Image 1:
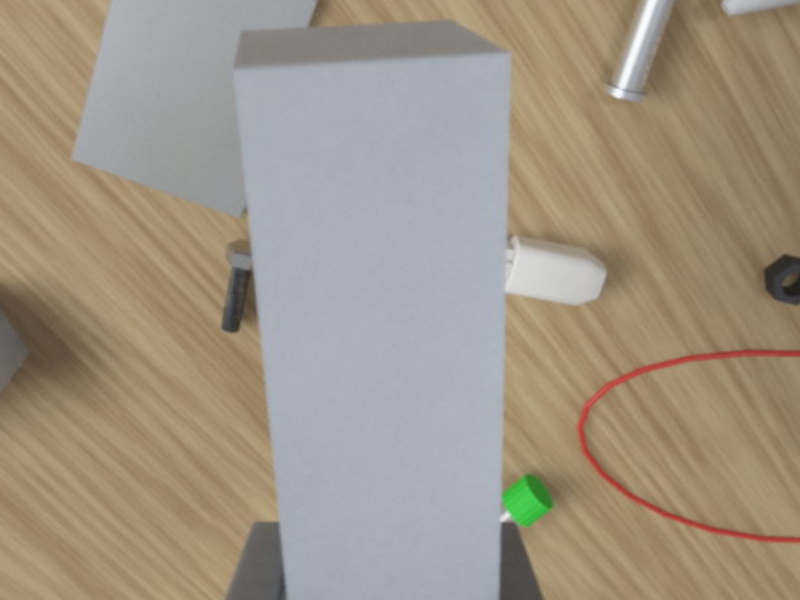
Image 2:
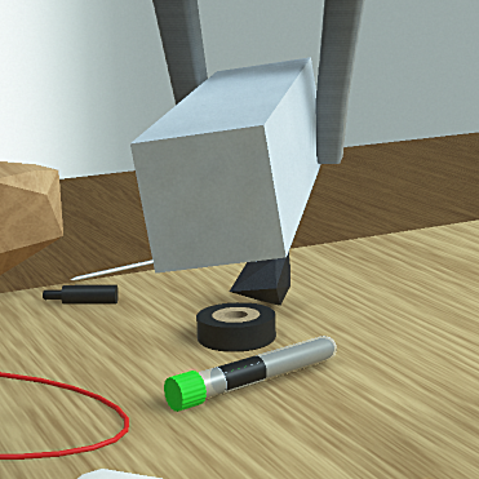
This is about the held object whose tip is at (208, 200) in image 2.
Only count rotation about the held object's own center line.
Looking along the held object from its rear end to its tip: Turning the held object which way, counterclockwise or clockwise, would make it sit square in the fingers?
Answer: counterclockwise
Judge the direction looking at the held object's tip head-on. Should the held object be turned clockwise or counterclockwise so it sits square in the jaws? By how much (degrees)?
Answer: clockwise, 8 degrees
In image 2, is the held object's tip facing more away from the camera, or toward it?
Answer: toward
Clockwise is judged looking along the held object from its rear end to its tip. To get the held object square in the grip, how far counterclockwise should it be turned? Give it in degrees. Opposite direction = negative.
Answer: 8
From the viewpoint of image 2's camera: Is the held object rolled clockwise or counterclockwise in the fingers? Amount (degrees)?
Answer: counterclockwise, 8 degrees
